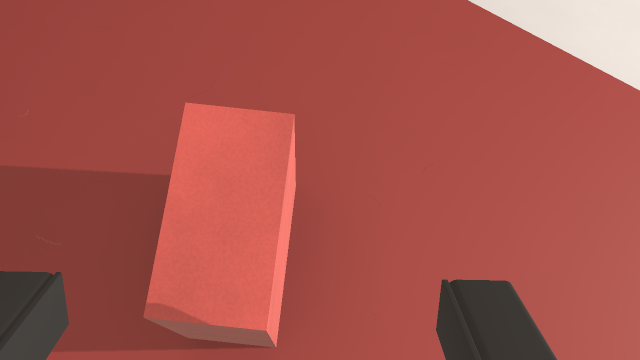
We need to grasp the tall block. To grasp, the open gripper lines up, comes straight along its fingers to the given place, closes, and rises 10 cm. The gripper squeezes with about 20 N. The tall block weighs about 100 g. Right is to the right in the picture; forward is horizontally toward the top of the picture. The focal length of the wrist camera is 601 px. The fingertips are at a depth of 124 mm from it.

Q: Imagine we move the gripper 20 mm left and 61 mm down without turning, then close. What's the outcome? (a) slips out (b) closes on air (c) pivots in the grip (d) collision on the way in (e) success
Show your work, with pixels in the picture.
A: Open fingertips: [73, 328] and [330, 332]
Their height above the table: 27 mm
Way in: clear.
The fingers overlap it by 11 mm from their tips.
Width at the pads: 31 mm
Once gripped, the pads press on it about 5° from head-on.
Weight: about 100 g
Center of mass: [235, 238]
The pads can hold that.
Answer: e
